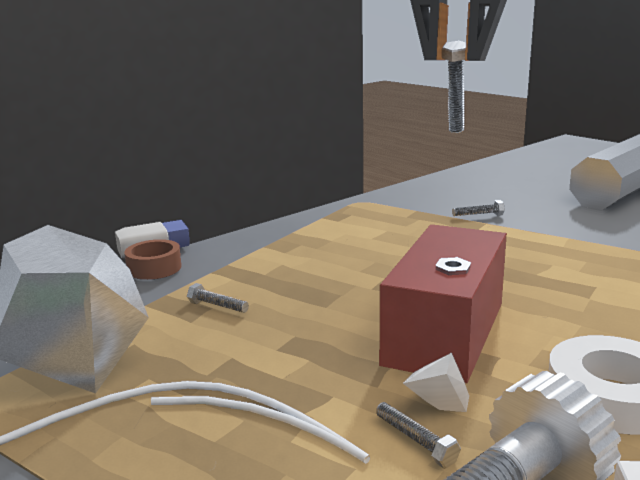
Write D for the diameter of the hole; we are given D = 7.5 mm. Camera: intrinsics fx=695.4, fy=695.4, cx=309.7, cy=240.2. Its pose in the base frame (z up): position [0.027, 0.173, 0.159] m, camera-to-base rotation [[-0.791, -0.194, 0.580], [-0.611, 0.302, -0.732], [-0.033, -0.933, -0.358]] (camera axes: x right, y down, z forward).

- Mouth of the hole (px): (453, 264)
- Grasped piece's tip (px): (456, 130)
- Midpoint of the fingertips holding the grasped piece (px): (454, 60)
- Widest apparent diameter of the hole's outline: 18 px
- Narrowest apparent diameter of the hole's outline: 7 px
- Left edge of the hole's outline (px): (444, 263)
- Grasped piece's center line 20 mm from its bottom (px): (455, 83)
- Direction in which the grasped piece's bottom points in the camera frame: [0.13, 0.81, 0.58]
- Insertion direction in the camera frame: [0.03, 0.93, 0.36]
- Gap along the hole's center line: 57.7 mm
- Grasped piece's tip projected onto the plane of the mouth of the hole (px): (450, 262)
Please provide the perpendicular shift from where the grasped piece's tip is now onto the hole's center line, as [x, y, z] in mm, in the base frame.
[-1.7, 1.0, 0.0]
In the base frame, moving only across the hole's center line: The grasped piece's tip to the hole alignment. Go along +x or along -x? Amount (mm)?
1.7 mm -x
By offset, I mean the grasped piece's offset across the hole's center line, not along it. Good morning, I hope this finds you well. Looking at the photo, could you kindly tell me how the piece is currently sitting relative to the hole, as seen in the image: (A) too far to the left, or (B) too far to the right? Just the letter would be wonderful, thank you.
A
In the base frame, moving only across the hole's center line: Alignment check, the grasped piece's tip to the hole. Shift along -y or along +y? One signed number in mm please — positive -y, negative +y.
-1.0
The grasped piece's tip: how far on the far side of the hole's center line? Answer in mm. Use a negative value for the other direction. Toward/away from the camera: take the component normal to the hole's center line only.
1.6
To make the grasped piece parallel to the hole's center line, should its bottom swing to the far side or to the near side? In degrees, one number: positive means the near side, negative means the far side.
15
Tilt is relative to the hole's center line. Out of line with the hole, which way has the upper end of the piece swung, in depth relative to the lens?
Toward the lens
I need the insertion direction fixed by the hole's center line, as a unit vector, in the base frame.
[0.00, 0.00, -1.00]
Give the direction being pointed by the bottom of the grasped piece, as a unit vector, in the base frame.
[0.08, -0.26, -0.96]
